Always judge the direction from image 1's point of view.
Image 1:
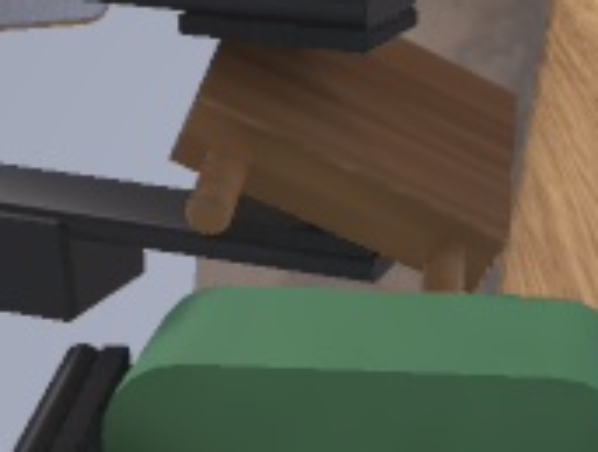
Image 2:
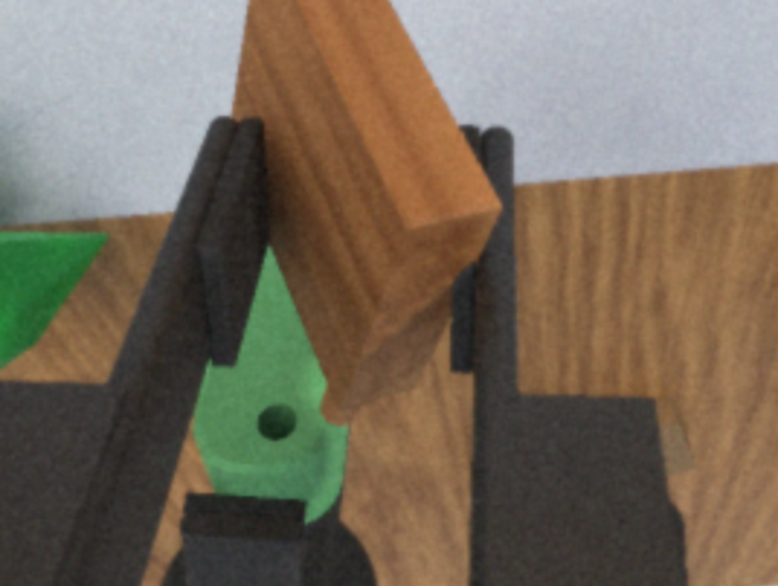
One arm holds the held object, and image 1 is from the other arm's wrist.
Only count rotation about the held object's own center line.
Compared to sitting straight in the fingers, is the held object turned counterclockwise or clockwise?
Clockwise

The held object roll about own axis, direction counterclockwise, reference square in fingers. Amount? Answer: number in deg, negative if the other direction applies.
-27

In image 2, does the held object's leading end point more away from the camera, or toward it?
Away
